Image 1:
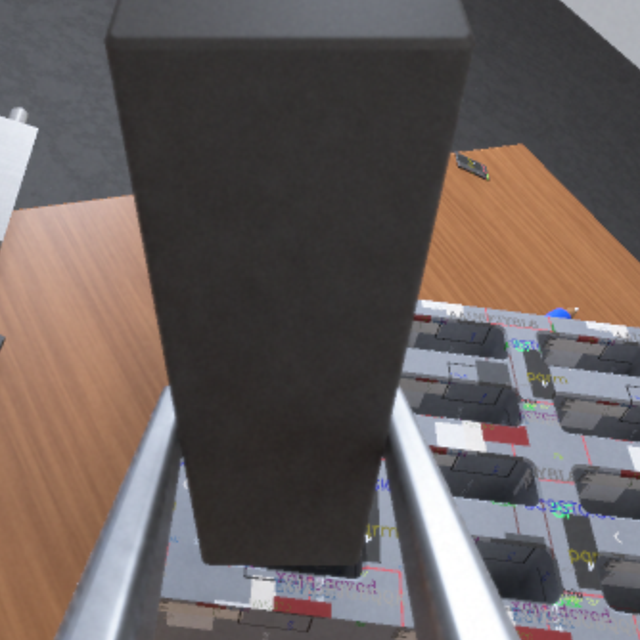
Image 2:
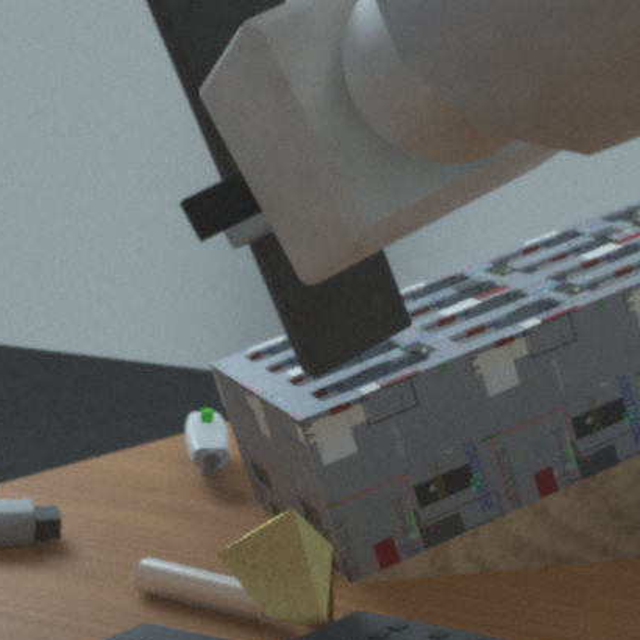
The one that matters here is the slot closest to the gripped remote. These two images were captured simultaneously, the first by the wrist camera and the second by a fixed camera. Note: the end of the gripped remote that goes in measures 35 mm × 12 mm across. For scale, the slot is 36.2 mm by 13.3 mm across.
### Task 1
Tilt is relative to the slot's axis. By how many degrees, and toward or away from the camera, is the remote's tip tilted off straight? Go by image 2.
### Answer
5.8 degrees, away from the camera.

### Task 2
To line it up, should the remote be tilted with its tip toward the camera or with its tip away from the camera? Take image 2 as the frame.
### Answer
Tilt it 5.8° with its tip toward the camera.

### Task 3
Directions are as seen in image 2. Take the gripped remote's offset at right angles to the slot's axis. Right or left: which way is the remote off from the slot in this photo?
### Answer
It's off to the left.

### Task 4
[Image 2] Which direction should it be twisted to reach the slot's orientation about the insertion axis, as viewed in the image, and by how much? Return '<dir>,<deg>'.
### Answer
clockwise,4.5

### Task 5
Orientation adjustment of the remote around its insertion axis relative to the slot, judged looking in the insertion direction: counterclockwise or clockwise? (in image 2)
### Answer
clockwise

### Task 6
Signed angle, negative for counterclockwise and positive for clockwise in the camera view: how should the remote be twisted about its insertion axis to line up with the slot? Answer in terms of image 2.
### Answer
4.5°

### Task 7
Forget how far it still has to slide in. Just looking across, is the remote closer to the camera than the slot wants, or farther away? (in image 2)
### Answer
closer

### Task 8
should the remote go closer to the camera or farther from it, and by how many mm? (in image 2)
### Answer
farther from the camera, 5 mm

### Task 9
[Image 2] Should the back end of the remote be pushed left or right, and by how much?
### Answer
Right, 4.4°

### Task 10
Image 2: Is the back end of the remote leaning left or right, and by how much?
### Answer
Left, 4.4°
